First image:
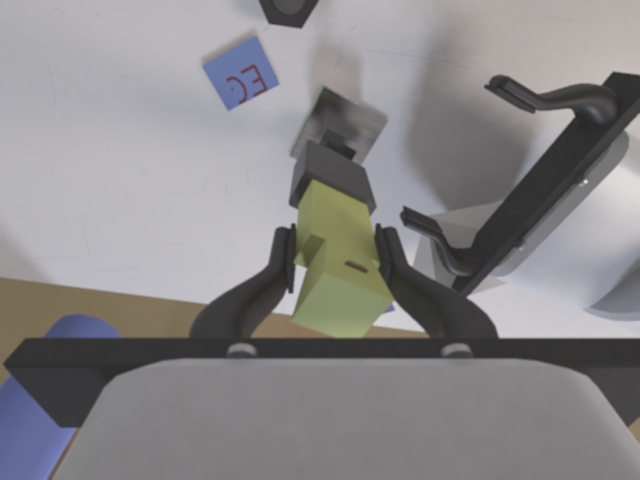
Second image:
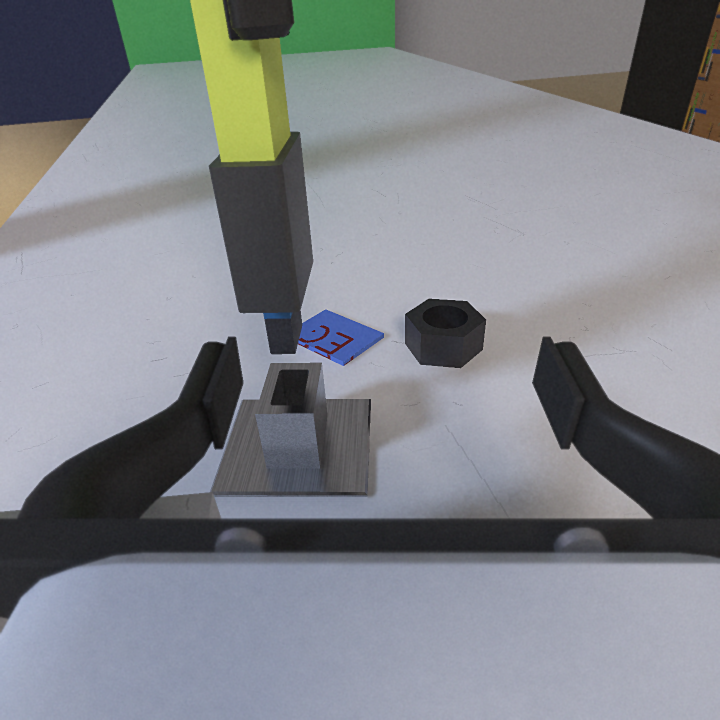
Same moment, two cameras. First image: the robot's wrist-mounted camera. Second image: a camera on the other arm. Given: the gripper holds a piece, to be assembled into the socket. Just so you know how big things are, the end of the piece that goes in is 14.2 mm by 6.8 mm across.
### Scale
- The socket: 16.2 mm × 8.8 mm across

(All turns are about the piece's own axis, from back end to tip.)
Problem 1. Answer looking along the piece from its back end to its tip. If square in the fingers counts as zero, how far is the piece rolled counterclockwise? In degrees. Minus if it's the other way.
-27

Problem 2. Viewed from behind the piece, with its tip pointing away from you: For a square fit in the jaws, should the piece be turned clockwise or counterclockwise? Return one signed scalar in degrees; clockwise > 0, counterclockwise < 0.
-27

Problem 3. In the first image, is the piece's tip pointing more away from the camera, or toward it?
Away

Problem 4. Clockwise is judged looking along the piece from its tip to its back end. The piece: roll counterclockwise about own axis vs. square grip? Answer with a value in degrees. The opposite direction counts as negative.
27
